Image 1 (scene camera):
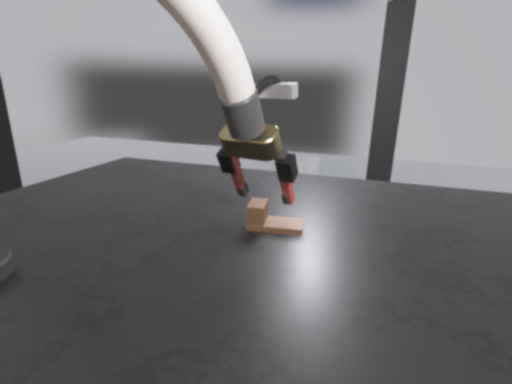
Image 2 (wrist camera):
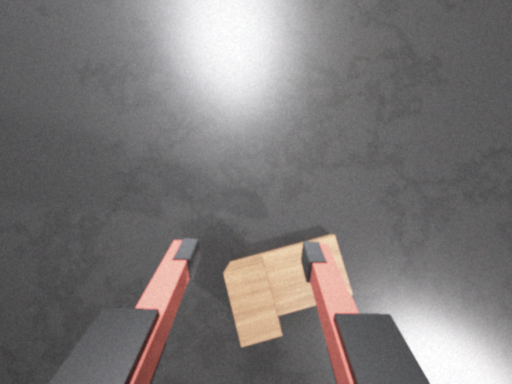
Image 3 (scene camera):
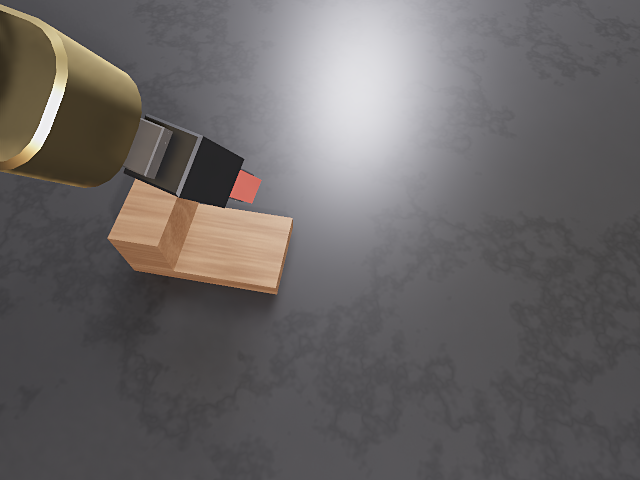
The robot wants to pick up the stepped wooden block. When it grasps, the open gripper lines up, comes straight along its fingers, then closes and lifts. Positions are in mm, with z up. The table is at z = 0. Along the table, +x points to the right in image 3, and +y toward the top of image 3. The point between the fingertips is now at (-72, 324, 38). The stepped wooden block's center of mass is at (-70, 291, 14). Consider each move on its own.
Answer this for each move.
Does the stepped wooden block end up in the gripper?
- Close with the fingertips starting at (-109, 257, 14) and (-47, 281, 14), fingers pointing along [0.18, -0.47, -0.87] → Yes
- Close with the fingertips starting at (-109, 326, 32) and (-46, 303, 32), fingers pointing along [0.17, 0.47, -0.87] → Yes
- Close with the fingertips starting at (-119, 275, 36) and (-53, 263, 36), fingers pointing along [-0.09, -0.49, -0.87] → Yes
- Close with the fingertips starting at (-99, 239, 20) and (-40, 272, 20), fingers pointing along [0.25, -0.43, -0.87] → No
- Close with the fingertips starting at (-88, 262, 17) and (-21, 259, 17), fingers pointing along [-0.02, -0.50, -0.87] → No
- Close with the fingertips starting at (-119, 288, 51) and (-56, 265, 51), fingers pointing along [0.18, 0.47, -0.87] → No
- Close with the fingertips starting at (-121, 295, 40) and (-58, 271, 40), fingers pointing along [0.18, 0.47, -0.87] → Yes
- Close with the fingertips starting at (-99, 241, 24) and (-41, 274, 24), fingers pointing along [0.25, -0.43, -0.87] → No
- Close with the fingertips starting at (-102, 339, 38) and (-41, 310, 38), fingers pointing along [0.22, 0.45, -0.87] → No
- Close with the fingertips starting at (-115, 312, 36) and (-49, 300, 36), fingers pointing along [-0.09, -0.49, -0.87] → Yes
